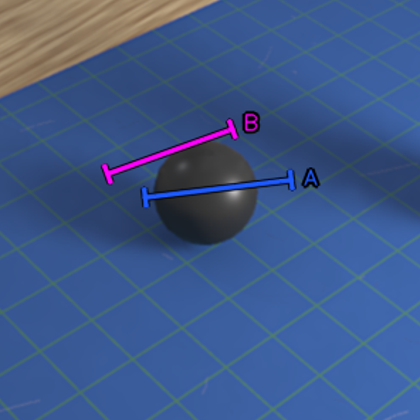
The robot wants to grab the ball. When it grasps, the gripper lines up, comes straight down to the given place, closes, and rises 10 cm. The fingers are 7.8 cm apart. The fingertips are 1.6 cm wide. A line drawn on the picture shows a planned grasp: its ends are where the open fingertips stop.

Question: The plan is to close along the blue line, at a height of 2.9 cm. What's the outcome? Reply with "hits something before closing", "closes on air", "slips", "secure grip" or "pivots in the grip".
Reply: secure grip
